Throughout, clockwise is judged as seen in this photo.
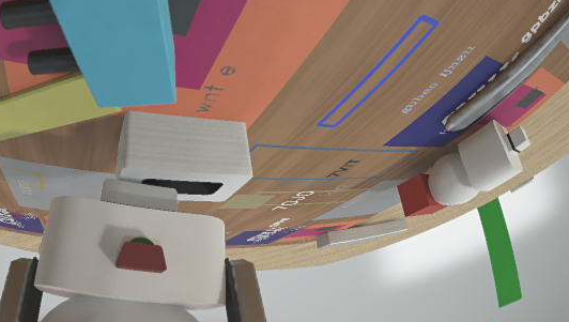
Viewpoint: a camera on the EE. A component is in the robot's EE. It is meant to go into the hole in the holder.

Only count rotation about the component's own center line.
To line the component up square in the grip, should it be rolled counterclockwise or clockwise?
Counterclockwise

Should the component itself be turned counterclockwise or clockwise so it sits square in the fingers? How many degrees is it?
13 degrees counterclockwise
